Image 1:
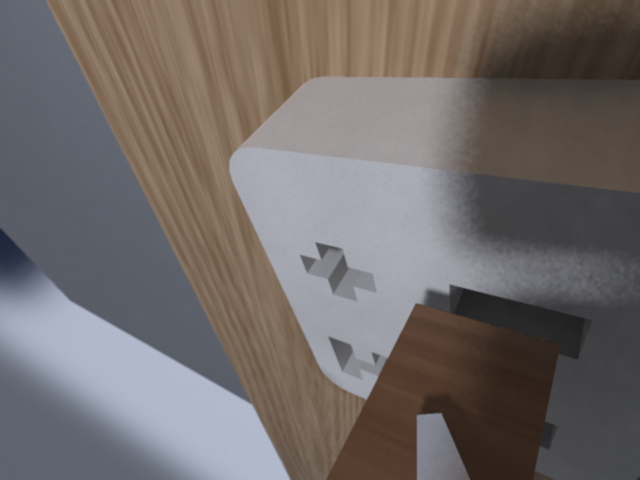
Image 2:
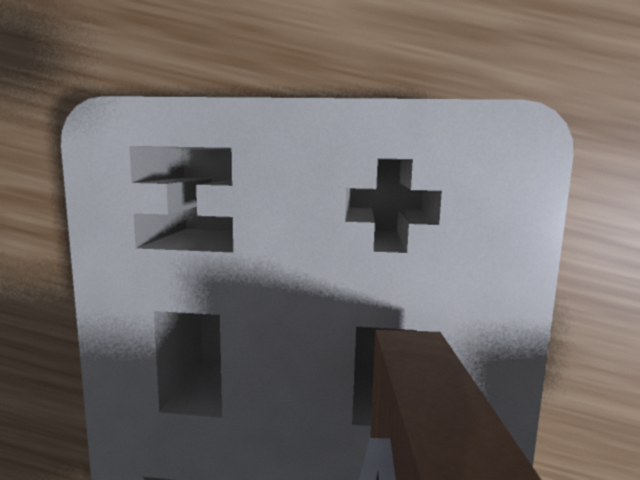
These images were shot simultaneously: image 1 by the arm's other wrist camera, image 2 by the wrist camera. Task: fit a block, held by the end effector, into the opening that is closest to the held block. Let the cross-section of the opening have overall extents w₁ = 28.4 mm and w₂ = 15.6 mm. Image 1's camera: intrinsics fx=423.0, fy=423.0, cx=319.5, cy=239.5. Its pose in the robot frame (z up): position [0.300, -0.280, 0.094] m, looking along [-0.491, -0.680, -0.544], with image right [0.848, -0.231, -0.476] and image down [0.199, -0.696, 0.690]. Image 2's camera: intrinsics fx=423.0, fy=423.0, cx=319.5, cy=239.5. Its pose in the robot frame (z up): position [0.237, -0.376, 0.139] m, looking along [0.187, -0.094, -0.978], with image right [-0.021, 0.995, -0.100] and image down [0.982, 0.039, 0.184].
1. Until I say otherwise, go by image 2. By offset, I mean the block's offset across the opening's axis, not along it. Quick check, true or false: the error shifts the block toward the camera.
True
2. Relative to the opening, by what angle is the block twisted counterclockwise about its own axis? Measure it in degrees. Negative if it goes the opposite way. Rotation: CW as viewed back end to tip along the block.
0
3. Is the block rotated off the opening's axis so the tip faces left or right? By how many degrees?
Left, 5 degrees
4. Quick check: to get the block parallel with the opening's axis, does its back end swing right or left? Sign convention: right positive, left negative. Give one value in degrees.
-5
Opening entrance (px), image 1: (512, 321)
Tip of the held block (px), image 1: (481, 341)
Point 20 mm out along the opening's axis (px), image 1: (489, 400)
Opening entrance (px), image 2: (383, 378)
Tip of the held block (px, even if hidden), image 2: (403, 384)
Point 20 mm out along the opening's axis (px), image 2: (387, 424)
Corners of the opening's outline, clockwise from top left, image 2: (355, 326), (416, 329), (410, 429), (352, 424)
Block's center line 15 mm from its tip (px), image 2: (417, 422)
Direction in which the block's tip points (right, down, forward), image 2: [0.01, -0.18, 0.98]
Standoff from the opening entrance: 10.0 mm
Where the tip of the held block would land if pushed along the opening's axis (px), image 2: (400, 364)
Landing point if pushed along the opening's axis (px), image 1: (493, 305)
